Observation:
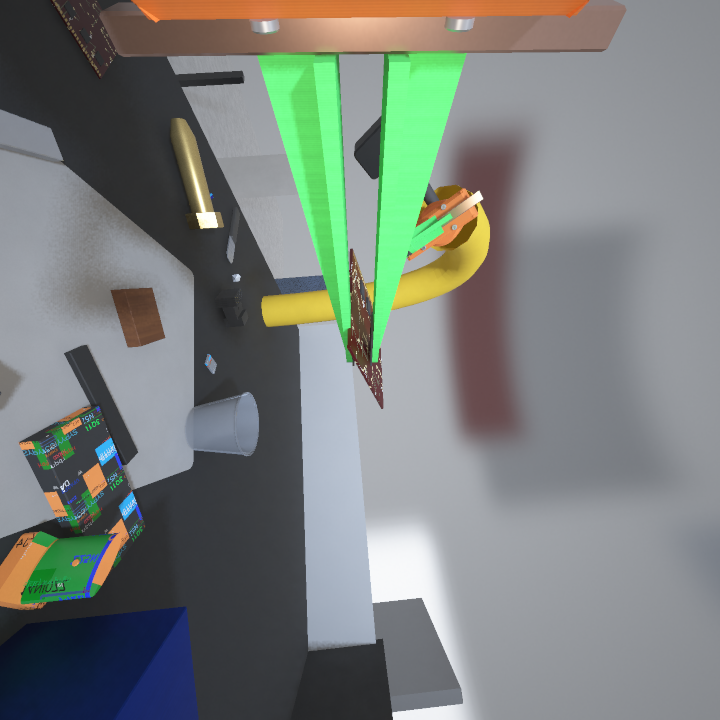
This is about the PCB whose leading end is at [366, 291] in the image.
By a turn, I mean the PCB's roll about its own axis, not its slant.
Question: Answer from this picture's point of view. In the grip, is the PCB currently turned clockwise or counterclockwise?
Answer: Counterclockwise
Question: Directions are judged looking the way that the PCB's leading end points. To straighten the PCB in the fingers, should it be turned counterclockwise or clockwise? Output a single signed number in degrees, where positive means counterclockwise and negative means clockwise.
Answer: -15
